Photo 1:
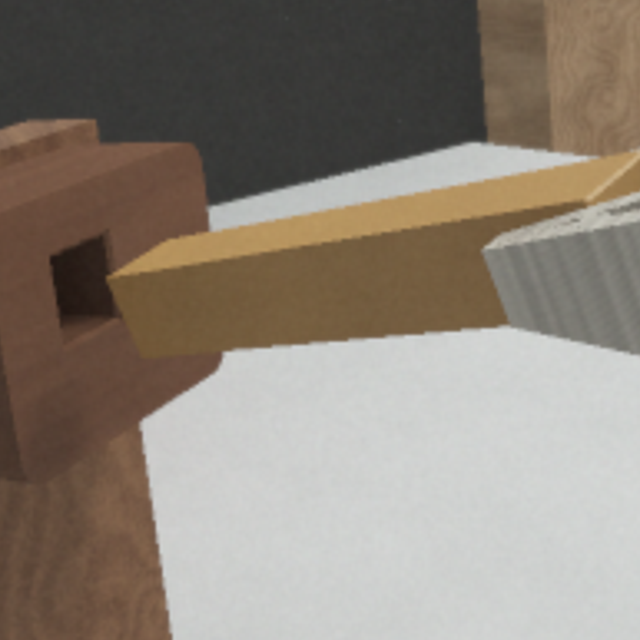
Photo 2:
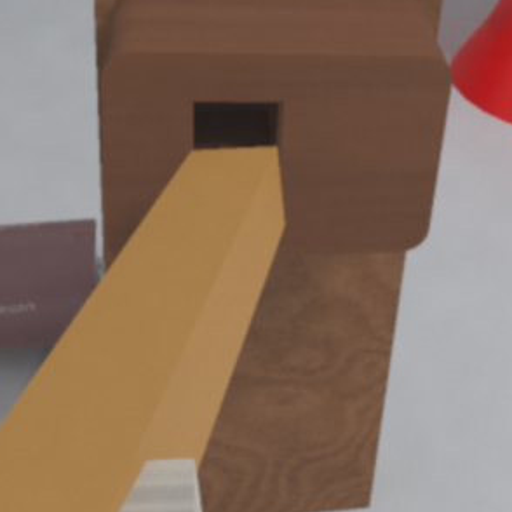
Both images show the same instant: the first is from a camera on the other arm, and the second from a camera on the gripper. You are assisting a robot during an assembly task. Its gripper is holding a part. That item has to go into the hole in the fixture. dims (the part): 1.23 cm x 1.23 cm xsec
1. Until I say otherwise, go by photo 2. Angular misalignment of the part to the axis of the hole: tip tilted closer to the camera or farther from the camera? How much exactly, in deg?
14 degrees farther
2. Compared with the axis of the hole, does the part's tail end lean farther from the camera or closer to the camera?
closer
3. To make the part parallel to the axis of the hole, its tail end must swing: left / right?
right
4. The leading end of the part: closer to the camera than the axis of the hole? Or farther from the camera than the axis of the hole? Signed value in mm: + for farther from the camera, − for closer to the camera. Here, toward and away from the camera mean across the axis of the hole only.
1.0
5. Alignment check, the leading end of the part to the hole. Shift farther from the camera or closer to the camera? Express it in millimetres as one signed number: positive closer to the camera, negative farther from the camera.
1.0
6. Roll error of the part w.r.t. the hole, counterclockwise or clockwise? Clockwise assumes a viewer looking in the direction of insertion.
counterclockwise
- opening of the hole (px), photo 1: (87,289)
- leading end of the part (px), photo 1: (153,298)
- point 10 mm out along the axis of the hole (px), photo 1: (144,292)
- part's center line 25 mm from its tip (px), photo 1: (276,281)
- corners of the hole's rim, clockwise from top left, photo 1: (52,258), (107,234), (119,317), (66,346)
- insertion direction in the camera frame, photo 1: [-0.85, -0.04, 0.53]
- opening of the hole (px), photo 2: (235,140)
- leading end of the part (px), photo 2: (239,187)
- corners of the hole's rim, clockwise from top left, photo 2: (193,104), (279,104), (275,173), (192,174)
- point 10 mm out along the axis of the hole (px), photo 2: (237,177)
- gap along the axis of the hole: 11.2 mm
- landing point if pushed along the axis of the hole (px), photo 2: (236,145)
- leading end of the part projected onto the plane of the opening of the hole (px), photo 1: (89,295)
